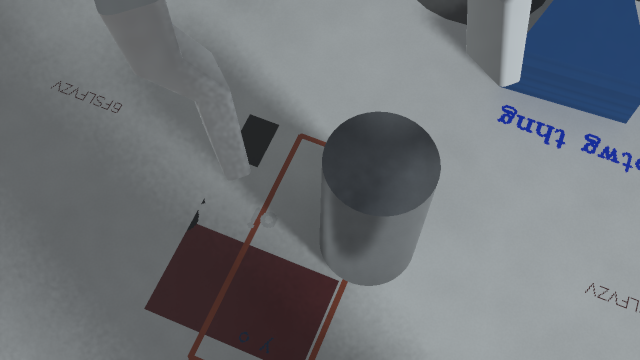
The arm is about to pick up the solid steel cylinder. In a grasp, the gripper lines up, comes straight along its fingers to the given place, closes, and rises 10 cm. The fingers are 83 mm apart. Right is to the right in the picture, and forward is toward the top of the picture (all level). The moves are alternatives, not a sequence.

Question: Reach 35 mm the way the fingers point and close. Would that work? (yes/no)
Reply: yes

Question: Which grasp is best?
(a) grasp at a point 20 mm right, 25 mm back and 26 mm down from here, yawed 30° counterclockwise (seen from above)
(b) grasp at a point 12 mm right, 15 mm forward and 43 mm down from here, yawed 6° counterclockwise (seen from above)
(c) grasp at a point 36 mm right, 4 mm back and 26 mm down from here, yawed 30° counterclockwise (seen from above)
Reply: (a)

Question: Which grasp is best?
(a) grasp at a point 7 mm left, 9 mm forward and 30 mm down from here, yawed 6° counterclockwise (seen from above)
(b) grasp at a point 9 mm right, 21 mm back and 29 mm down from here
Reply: (b)
